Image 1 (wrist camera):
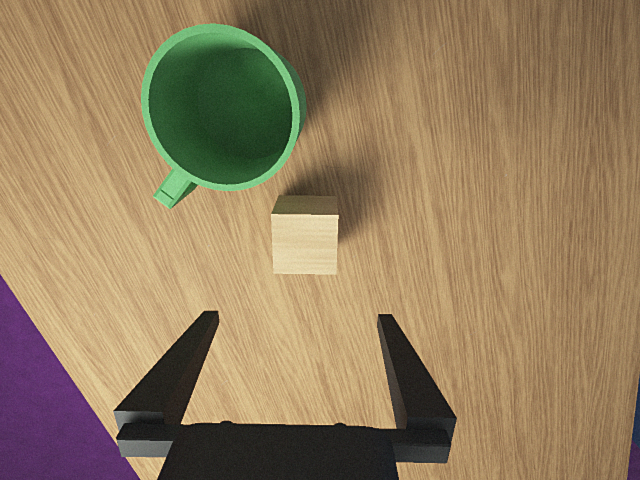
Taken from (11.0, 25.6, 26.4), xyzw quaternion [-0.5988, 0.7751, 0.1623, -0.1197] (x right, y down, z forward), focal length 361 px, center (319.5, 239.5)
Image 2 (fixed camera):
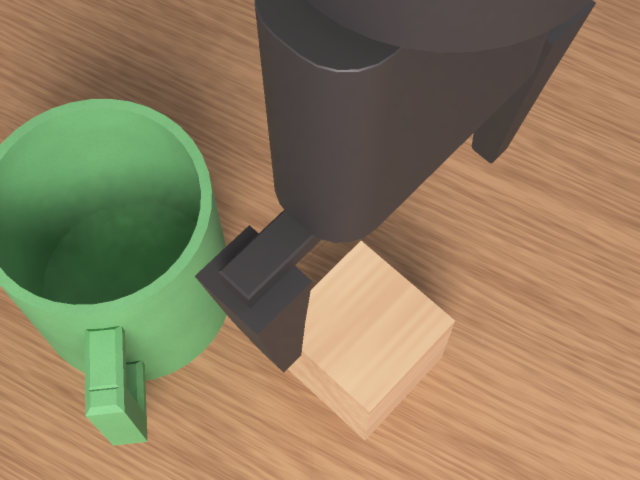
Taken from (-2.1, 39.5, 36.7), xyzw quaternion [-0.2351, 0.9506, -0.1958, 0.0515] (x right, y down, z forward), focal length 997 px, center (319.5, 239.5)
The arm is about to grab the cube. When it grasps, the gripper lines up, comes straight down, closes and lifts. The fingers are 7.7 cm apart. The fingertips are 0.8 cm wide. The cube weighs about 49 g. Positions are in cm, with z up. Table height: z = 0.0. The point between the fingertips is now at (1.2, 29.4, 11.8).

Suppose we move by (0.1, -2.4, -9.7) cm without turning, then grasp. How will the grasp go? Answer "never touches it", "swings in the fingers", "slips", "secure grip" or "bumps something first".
bumps something first

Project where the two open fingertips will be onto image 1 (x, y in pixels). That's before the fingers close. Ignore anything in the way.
(284, 229) and (391, 231)

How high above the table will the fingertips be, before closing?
2.0 cm

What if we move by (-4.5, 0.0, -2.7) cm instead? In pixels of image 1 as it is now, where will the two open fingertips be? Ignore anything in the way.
(257, 350) and (385, 353)

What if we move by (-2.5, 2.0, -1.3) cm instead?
(207, 347) and (347, 350)

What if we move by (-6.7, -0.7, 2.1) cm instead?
(268, 447) and (422, 450)

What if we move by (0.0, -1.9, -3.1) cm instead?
(264, 276) and (402, 279)

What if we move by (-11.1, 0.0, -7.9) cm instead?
(295, 370) and (390, 372)

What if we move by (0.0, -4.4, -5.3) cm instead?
(310, 249) and (437, 251)

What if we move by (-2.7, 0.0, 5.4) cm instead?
(207, 457) and (410, 462)

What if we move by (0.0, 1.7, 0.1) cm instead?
(185, 324) and (342, 327)
